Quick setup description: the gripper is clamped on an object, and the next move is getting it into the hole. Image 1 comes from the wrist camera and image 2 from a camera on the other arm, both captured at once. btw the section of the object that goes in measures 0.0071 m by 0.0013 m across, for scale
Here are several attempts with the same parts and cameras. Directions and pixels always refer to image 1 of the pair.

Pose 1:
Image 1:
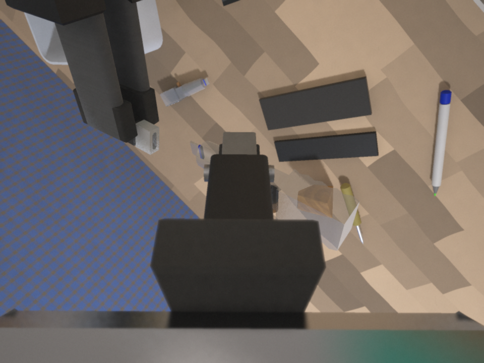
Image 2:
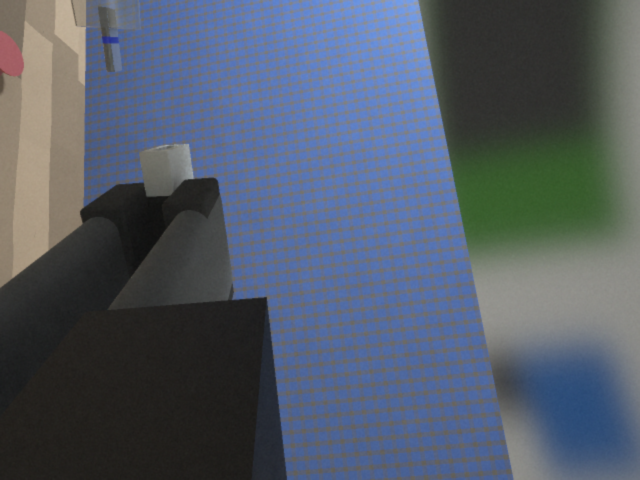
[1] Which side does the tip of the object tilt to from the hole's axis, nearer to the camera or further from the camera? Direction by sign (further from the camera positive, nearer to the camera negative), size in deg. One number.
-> 7.7
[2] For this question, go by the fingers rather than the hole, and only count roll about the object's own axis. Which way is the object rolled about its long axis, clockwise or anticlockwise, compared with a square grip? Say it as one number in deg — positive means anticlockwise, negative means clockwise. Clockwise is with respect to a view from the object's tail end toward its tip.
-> 0.0
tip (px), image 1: [192, 147]
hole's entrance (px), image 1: [154, 141]

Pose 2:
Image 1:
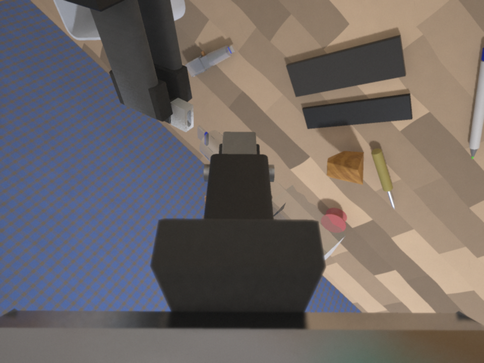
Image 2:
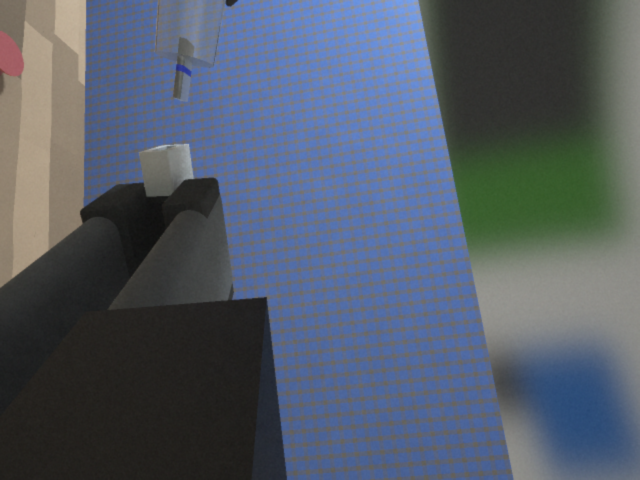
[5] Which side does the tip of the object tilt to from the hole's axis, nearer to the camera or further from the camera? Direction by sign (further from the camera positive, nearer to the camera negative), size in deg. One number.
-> 4.5
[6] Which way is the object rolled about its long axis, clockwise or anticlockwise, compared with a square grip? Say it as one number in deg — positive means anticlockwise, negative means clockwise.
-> -0.7
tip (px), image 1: [198, 131]
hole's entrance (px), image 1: [189, 118]
